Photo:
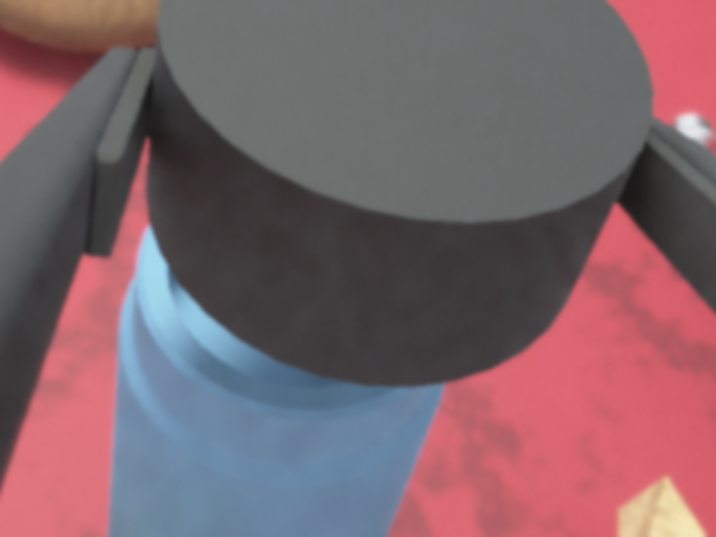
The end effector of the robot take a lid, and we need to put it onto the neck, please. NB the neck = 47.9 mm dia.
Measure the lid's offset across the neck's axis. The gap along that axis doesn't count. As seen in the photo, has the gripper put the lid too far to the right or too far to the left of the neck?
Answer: It has put it too far to the right.

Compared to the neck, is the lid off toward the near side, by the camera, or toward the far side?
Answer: Toward the near side, 10.8 mm.

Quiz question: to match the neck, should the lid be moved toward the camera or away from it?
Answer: Away from it
